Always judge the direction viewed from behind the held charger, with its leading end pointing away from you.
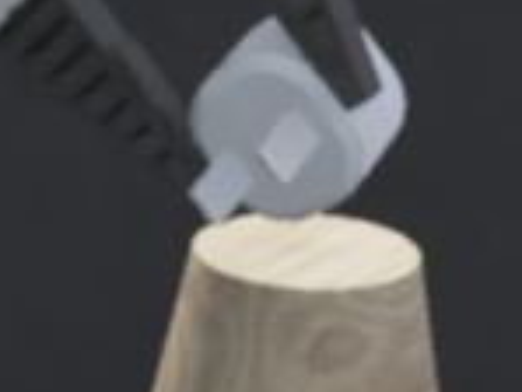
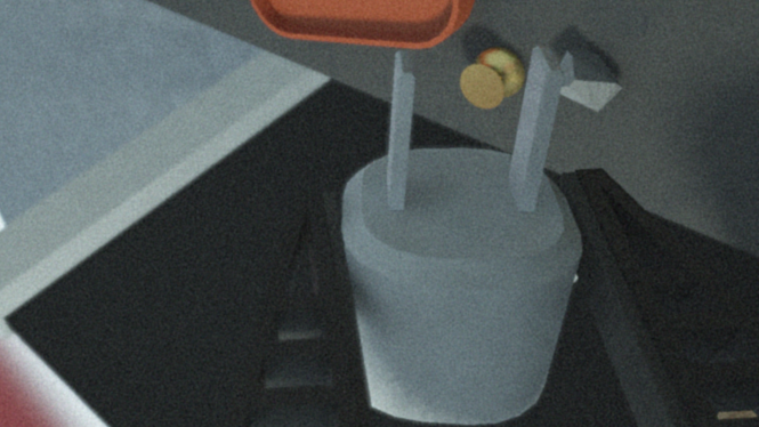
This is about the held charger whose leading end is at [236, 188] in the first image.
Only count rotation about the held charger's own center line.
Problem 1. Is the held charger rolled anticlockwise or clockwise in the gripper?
anticlockwise
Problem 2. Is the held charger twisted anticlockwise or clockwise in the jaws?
anticlockwise
